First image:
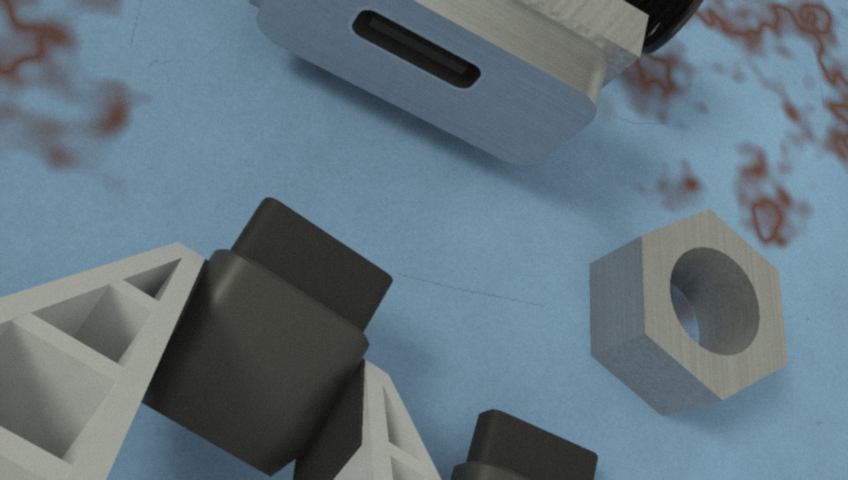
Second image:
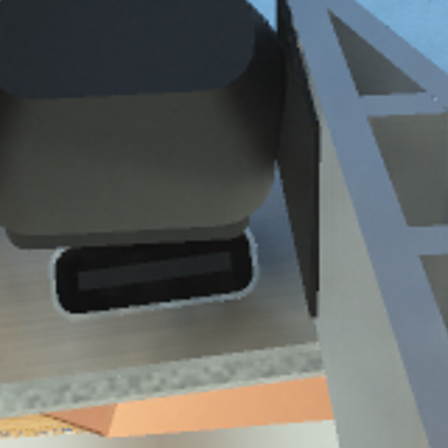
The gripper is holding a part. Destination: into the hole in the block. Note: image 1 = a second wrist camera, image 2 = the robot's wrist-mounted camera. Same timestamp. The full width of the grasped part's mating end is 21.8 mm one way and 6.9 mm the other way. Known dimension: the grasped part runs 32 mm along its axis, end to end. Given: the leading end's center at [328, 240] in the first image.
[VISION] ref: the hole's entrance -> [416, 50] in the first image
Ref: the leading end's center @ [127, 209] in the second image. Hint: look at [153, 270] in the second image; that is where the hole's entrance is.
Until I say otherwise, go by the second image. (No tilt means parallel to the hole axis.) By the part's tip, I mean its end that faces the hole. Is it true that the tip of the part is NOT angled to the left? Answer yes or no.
no
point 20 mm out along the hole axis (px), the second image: [125, 244]
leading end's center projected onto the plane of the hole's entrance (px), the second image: [178, 265]
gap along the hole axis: 37.9 mm

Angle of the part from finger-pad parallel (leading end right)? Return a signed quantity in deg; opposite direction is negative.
0

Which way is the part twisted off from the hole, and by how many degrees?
Clockwise, 3°

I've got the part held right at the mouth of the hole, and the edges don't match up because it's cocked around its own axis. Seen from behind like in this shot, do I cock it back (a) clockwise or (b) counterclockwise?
b

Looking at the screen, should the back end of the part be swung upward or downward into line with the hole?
downward

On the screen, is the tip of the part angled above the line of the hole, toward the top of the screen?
No
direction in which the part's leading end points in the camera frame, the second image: [0.01, 0.52, 0.85]
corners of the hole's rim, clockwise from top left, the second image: [52, 250], [246, 223], [256, 289], [58, 317]
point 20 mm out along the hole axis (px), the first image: [382, 148]
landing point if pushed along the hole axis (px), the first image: [401, 42]
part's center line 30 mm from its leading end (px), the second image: [119, 49]
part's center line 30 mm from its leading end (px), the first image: [214, 426]
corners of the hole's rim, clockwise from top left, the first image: [363, 5], [486, 70], [465, 92], [347, 30]
